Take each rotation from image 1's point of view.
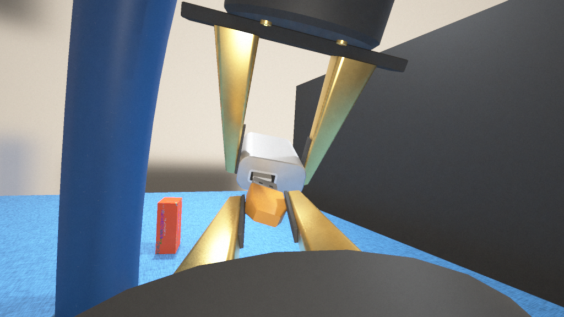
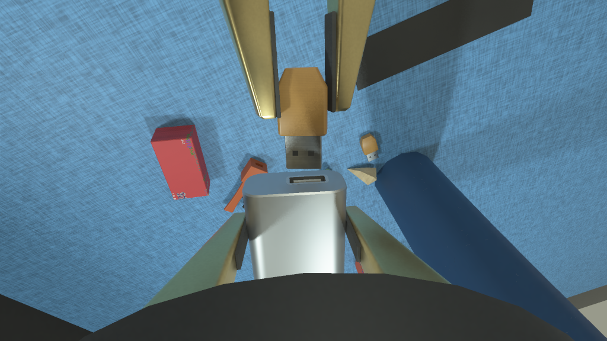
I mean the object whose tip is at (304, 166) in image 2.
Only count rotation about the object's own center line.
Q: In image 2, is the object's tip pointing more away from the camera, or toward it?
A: away
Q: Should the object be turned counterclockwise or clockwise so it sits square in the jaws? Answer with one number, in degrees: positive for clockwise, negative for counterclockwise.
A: -25
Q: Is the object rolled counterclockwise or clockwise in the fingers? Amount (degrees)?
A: clockwise, 25°
